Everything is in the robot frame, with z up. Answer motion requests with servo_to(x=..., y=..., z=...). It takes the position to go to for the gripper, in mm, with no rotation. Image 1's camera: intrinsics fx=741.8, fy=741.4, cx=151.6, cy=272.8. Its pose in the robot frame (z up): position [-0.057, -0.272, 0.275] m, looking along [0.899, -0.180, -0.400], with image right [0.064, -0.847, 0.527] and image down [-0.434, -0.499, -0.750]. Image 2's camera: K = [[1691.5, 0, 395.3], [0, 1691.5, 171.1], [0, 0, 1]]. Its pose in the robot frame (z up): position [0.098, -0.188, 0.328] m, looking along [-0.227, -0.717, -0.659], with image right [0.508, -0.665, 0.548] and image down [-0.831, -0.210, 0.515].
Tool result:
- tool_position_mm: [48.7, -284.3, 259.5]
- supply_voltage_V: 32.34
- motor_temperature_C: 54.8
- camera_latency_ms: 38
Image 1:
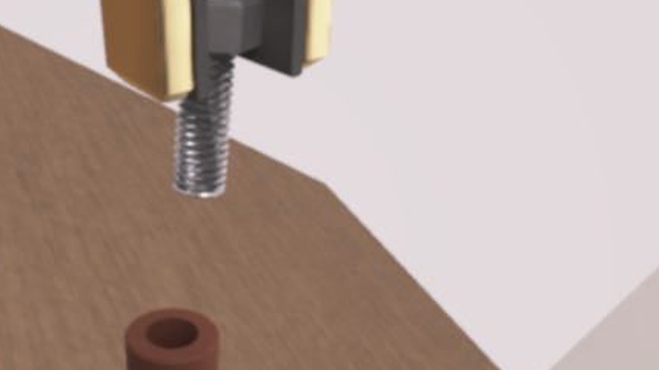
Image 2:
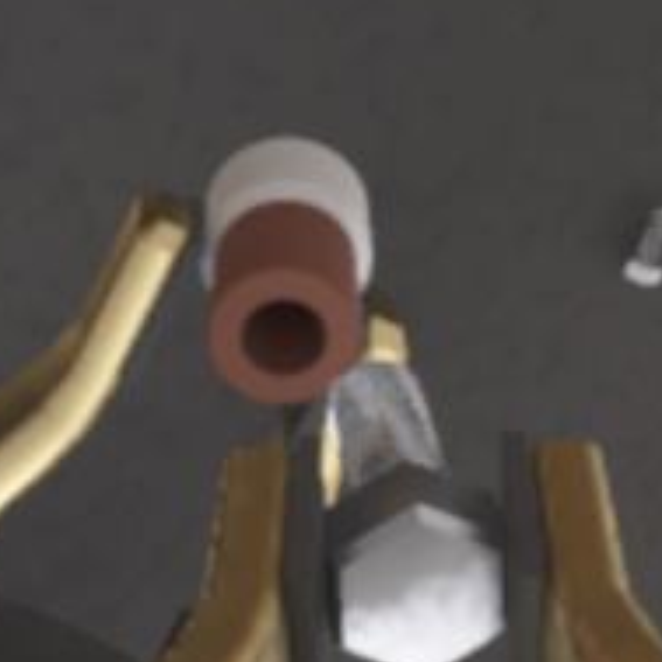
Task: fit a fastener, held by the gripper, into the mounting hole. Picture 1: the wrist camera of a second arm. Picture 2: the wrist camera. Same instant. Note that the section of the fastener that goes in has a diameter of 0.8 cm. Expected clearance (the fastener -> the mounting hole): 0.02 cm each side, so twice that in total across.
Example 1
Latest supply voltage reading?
32.34 V

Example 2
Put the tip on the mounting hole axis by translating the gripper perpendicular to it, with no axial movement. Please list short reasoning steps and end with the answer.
Now at [48.7, -284.3, 259.5]
Move by [-8.5, 2.9, -2.8]
x: 48.7 - 8.5 = 40.2
y: -284.3 + 2.9 = -281.4
z: 259.5 - 2.8 = 256.7
So: servo_to(x=40.2, y=-281.4, z=256.7)

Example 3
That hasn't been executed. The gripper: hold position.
servo_to(x=48.7, y=-284.3, z=259.5)
